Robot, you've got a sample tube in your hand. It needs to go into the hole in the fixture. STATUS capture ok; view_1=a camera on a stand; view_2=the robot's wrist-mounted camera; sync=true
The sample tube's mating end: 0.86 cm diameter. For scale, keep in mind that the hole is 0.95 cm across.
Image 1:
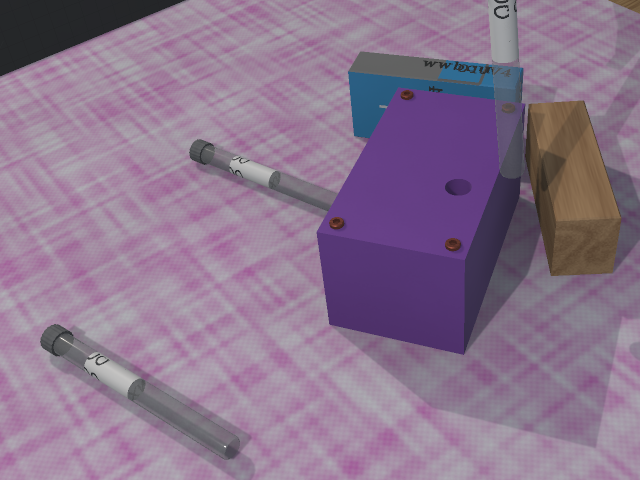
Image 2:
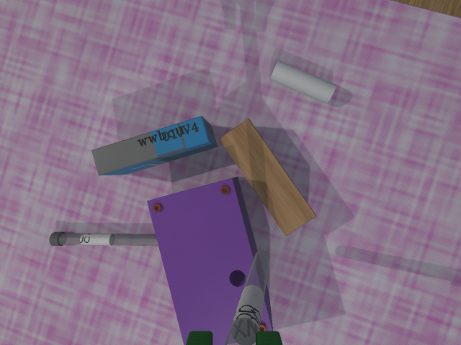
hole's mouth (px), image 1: (458, 187)
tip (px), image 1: (512, 172)
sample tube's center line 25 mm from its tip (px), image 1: (508, 112)
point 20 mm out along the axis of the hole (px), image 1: (458, 141)
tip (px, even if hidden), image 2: (262, 257)
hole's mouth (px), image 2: (237, 278)
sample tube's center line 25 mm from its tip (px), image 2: (258, 274)
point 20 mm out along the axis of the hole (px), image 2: (234, 294)
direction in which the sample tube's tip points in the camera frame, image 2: [0.18, 0.00, 0.98]
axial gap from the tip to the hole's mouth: 3.0 mm
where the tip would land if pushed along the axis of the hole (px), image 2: (262, 255)
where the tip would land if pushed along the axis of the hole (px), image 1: (511, 178)
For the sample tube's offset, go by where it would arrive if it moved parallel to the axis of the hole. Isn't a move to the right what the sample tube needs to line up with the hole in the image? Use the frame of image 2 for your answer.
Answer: No
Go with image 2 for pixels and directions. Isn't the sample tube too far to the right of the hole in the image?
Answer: Yes
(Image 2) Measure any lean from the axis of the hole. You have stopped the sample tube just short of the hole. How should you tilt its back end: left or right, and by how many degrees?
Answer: Right, 6°
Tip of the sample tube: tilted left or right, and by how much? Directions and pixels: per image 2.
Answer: Right by 6°
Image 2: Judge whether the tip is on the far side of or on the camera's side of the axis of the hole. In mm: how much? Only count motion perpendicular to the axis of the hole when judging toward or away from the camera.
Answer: 14.3 mm to the camera's side
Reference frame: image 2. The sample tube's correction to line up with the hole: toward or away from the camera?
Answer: Away
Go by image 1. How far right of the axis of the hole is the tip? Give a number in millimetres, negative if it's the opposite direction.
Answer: 18.7
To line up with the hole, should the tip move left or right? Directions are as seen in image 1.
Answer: left
